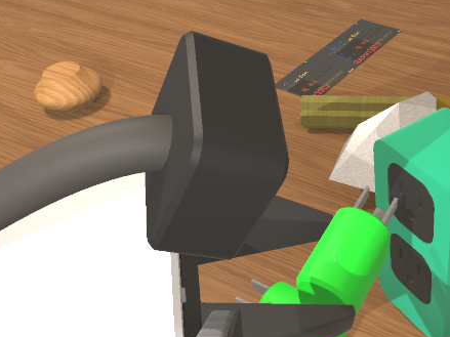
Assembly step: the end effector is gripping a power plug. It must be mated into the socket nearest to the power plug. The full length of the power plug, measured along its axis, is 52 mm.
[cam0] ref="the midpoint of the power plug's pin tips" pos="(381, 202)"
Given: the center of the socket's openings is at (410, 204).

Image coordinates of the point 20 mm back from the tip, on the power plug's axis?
(360, 240)
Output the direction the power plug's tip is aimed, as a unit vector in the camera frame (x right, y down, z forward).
[0.45, -0.78, 0.44]
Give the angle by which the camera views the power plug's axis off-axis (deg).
59
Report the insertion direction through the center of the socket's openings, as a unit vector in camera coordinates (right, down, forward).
[0.81, -0.46, 0.36]
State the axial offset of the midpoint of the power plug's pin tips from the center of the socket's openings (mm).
9
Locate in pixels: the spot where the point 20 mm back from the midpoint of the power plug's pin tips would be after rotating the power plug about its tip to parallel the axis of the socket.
(342, 224)
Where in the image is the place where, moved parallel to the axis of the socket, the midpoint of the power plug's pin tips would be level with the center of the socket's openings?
(398, 193)
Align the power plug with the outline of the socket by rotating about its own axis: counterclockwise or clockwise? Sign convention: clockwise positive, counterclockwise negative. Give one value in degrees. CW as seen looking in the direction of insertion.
-12
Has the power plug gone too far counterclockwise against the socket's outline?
No
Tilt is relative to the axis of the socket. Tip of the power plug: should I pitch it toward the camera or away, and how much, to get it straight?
Toward, 9°
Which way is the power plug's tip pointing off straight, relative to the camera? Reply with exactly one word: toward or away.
away
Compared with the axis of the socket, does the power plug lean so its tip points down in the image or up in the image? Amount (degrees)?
27 deg up
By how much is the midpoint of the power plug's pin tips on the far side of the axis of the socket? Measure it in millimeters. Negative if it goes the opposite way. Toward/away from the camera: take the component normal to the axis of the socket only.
5
